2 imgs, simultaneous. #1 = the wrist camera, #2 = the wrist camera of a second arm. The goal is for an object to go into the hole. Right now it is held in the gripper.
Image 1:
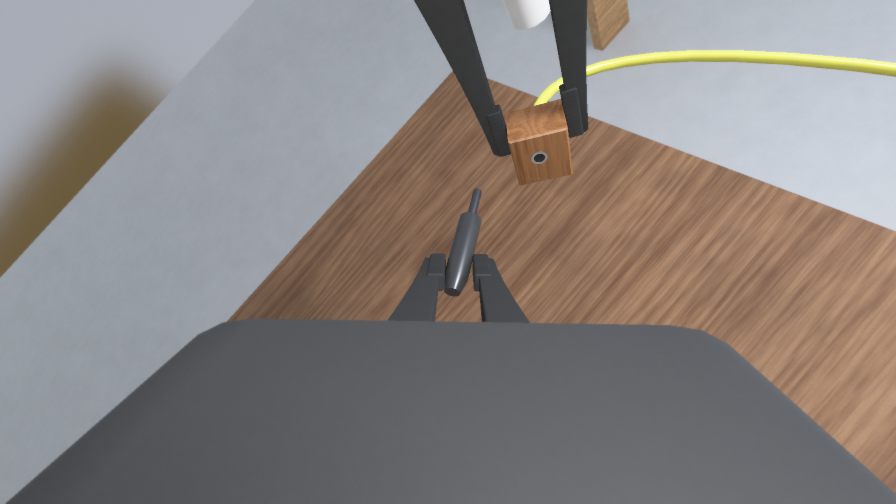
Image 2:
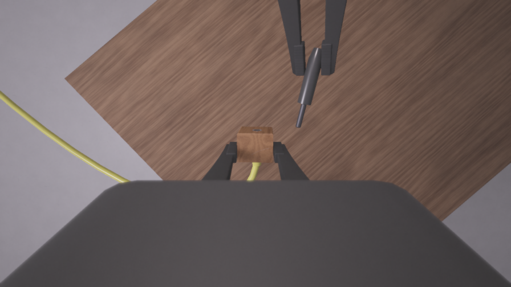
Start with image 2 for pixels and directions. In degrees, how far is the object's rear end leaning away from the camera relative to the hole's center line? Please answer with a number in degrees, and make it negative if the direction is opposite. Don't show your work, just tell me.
-2
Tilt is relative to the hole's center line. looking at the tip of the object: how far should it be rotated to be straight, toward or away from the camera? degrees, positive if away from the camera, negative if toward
-2°
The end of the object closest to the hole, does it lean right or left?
It leans left.
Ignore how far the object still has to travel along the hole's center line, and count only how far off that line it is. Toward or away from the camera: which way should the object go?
Toward the camera
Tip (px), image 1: (477, 190)
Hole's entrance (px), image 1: (539, 158)
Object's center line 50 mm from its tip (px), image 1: (455, 280)
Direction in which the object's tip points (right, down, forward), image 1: [0.22, -0.80, 0.56]
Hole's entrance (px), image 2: (257, 130)
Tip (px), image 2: (297, 127)
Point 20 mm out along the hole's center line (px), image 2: (257, 101)
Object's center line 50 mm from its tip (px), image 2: (316, 57)
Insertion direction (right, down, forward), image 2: [-0.01, 0.97, 0.25]
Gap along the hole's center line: 0.4 mm
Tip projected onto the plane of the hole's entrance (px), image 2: (297, 127)
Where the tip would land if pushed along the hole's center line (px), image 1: (477, 189)
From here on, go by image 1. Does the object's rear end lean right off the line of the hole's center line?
No
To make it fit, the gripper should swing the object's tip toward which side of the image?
Left
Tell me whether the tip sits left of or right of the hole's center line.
Left
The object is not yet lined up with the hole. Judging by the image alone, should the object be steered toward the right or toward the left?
Toward the right
